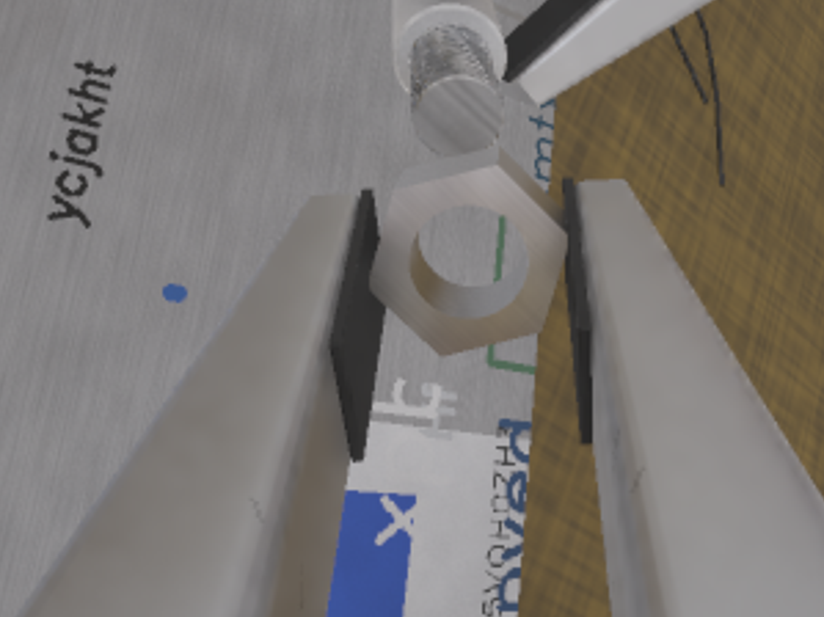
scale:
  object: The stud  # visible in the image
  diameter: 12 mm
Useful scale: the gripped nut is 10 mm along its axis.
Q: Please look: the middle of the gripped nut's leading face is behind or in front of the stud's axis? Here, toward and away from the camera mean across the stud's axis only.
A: Behind

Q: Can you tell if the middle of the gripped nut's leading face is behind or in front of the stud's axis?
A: Behind

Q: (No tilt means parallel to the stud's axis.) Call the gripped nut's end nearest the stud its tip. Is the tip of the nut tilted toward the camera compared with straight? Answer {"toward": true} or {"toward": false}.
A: {"toward": false}

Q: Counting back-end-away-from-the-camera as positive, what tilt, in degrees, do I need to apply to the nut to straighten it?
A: 14 degrees

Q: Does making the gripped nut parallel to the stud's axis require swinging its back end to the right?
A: Yes

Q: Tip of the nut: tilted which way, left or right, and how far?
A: 5° to the right

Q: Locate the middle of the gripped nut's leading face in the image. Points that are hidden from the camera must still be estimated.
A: (473, 235)

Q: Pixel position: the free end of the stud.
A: (459, 118)

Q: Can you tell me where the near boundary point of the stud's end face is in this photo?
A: (453, 76)

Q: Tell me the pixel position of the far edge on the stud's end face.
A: (465, 158)

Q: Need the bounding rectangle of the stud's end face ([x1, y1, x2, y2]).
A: [413, 76, 504, 159]

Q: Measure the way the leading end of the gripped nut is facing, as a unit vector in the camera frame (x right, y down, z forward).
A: [-0.10, -0.21, 0.97]

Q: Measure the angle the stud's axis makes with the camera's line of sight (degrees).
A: 24°

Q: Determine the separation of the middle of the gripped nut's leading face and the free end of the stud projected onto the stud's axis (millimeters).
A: 16.1 mm

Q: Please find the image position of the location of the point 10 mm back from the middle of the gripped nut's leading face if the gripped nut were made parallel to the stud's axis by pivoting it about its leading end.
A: (479, 281)

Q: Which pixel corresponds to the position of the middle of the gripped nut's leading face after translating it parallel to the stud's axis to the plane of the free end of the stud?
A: (464, 173)

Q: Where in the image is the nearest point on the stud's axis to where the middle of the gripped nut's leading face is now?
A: (468, 175)
